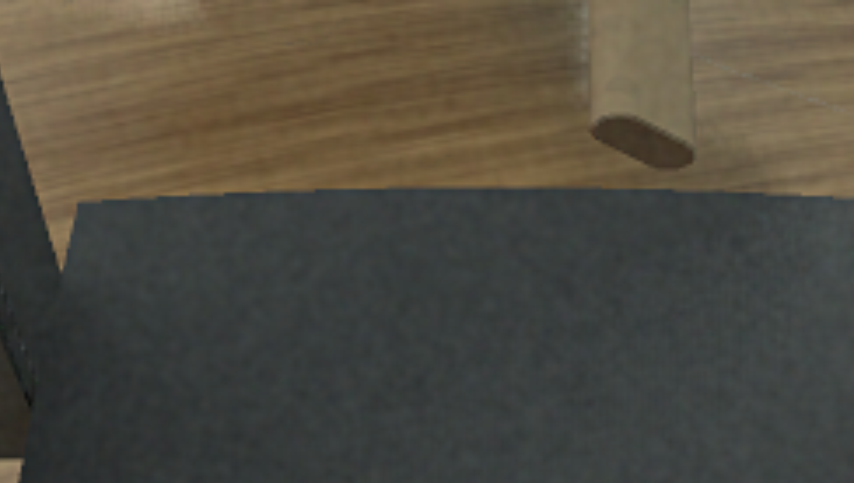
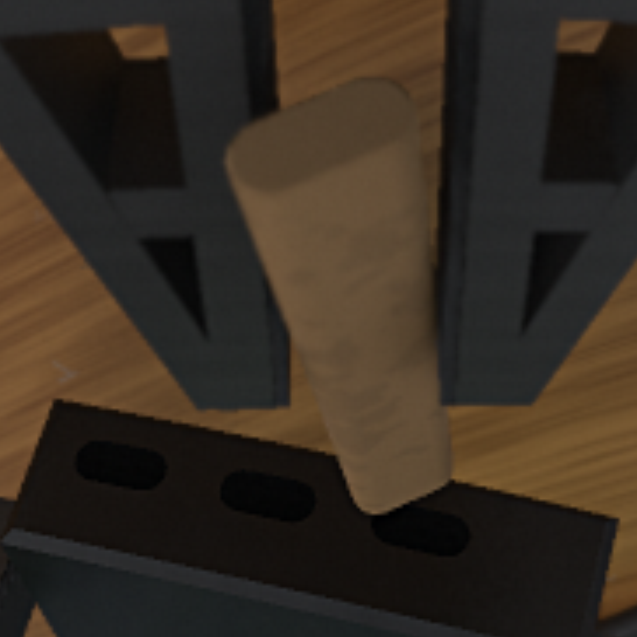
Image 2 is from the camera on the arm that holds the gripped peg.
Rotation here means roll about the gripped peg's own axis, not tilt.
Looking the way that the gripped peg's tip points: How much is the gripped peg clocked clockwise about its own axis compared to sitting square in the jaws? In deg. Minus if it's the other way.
-23
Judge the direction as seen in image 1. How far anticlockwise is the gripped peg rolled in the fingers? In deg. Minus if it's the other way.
-23
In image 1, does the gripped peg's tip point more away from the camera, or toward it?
Toward
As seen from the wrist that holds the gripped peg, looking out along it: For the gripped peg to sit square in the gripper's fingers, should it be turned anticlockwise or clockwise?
Clockwise
